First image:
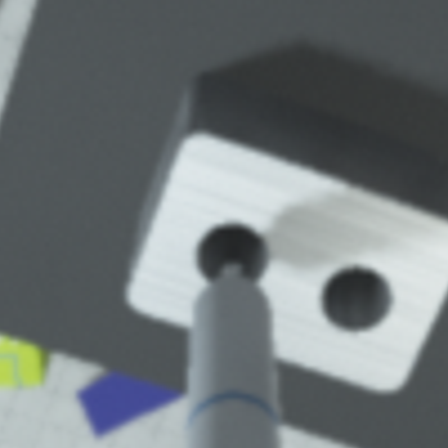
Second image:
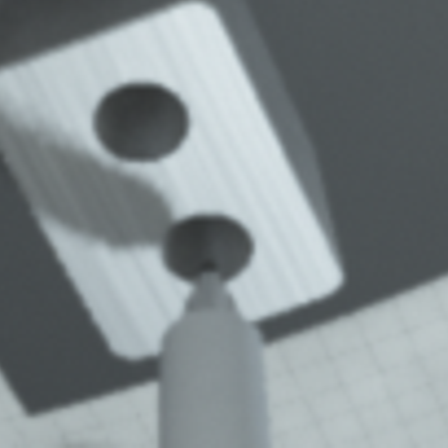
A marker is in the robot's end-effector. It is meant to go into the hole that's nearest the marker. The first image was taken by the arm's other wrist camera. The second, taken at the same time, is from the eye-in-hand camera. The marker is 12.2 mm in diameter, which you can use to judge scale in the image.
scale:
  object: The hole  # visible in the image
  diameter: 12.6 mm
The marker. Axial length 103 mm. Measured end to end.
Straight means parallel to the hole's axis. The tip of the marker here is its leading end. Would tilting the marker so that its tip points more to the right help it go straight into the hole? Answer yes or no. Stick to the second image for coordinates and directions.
no
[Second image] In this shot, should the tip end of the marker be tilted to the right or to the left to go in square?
It should be tilted to the left.
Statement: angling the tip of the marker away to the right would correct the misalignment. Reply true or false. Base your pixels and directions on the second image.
false
